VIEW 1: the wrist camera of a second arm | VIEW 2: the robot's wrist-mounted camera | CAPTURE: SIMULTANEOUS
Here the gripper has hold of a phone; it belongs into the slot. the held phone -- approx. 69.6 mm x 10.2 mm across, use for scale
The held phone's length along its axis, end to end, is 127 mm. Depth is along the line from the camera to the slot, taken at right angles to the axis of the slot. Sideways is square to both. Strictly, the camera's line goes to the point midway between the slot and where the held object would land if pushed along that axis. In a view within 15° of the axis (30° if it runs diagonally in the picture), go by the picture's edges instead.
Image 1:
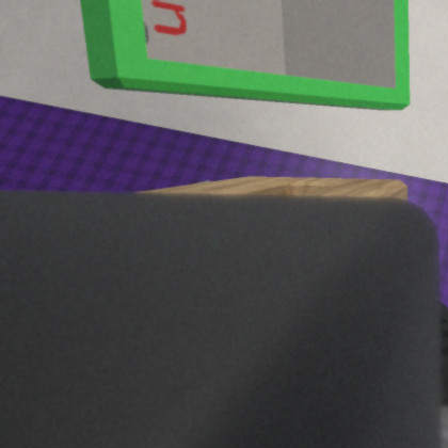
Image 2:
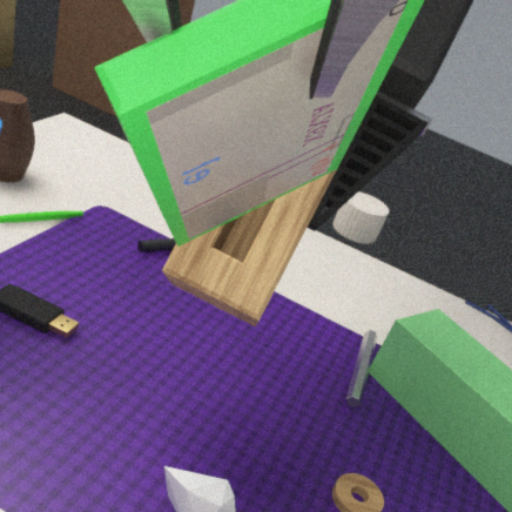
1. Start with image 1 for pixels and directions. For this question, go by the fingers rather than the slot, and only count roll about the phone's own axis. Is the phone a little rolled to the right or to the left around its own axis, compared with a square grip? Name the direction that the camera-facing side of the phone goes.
right
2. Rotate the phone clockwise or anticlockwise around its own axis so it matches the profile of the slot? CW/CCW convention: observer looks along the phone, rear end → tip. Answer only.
anticlockwise
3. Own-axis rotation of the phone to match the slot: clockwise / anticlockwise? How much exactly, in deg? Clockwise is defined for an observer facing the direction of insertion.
anticlockwise, 36°
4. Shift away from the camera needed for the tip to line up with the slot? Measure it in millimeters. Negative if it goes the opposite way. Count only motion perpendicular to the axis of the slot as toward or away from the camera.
-14.4
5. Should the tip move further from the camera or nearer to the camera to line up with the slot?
nearer
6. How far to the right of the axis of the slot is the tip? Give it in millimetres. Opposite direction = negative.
+5.1
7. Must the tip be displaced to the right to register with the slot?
no
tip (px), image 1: (281, 101)
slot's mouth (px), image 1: (261, 193)
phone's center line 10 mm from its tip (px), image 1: (278, 52)
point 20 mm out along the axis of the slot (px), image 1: (253, 88)
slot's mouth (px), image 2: (267, 178)
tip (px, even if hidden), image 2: (252, 197)
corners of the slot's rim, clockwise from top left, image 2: (291, 95), (321, 111), (242, 262), (212, 246)
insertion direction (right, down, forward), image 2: [-0.04, 0.05, 1.00]
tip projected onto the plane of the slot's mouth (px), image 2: (250, 209)
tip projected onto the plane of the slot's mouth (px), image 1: (287, 187)
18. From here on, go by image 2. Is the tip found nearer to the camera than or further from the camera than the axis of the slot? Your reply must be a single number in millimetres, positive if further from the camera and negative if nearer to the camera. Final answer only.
-14.4
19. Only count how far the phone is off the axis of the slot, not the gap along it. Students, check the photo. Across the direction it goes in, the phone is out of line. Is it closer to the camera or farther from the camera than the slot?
Closer
